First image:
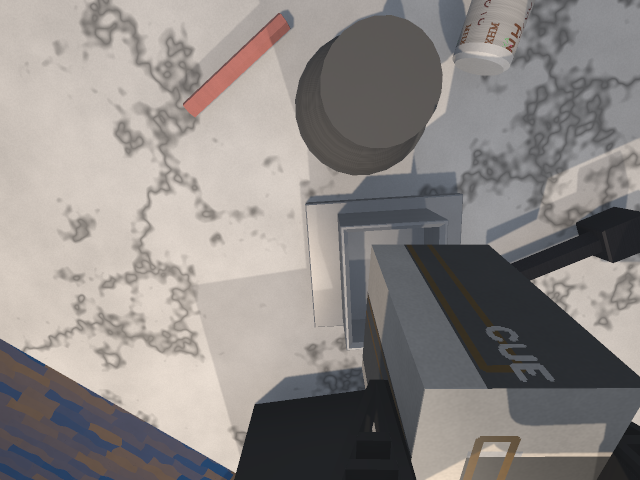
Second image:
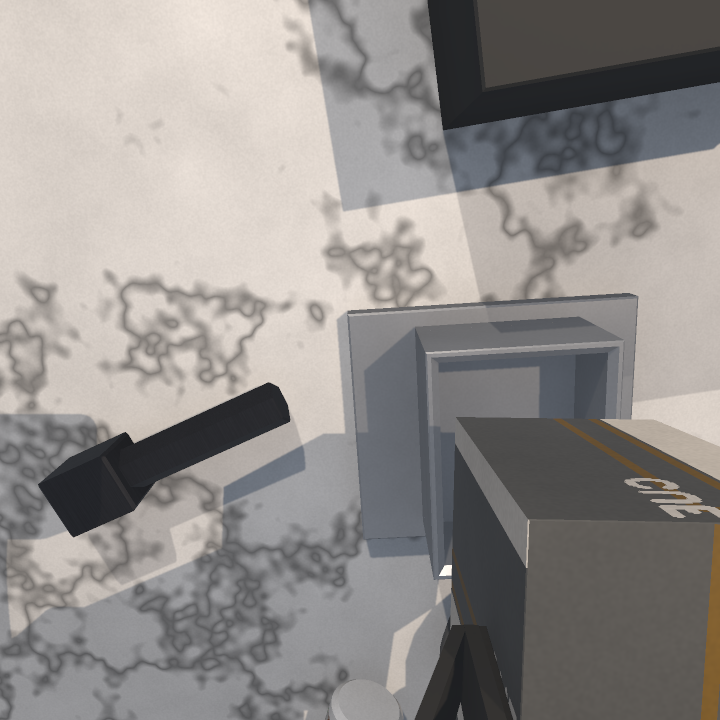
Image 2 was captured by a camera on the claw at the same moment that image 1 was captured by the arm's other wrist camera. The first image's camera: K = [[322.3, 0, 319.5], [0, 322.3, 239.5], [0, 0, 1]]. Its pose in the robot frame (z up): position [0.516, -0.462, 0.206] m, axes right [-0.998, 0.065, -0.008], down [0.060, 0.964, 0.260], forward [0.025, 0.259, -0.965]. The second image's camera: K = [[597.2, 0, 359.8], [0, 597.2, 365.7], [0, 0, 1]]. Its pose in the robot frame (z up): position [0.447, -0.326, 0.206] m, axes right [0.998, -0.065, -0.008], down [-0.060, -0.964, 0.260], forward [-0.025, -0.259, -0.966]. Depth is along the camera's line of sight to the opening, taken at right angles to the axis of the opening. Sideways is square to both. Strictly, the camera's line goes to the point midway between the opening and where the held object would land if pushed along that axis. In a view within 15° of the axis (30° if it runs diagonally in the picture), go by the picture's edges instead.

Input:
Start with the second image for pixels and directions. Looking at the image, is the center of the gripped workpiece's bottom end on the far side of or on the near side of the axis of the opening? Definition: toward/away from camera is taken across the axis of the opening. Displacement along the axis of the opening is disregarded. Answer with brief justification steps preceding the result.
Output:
The second image: leading end at (548, 549), opening at (524, 467)
The first image: leading end at (419, 311), opening at (394, 289)
Let g be the gap along the axis, d the offset away from the second image's camera, and s the offset to the right in the second image
s ≈ -4.5 mm
In the second image it looks 17.5 mm out along the axis: 0.48 g + 0.88 d + 0.02 s = 17.5
In the first image it looks 11.6 mm out along the axis: 0.45 g - 0.89 d + 0.03 s = 11.6
Solving: g = 31.6 mm, d = 2.8 mm
So: far side

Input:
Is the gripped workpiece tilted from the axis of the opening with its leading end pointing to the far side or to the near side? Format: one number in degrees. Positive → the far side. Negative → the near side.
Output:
9

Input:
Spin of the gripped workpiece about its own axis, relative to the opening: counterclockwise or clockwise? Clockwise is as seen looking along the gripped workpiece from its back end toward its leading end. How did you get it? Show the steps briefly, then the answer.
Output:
Across its leading end, its midline runs from (452, 547) to (646, 551)
Matched to the opening, that would run from (452, 554) to (646, 545)
So it's rolled about 4° clockwise
So: clockwise

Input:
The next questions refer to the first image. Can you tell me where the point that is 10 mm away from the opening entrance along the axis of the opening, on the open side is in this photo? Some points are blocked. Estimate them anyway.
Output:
(399, 298)

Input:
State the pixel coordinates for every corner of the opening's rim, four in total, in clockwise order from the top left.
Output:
(348, 233), (441, 227), (437, 340), (352, 344)

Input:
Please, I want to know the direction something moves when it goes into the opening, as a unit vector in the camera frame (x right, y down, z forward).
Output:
[0.01, -0.26, 0.97]

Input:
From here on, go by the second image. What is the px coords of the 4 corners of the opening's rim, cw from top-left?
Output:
(439, 364), (611, 354), (601, 561), (445, 569)

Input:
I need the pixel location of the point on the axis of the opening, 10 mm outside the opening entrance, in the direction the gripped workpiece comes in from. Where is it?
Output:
(534, 484)

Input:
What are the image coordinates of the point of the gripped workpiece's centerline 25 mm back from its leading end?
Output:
(589, 607)

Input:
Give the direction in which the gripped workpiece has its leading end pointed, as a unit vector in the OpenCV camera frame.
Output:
[0.03, -0.10, 0.99]

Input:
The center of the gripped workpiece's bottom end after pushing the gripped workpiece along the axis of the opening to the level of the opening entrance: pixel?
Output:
(513, 483)

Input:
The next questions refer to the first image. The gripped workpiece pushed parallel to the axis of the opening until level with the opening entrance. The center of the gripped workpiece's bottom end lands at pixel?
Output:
(400, 280)

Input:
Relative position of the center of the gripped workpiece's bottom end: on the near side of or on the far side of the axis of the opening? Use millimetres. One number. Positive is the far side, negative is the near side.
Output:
-2.8

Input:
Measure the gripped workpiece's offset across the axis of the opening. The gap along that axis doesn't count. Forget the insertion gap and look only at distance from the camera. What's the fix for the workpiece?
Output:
Move it away from the camera.

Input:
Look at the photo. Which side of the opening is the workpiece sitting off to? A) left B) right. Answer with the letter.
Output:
B

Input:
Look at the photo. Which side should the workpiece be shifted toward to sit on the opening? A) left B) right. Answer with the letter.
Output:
A
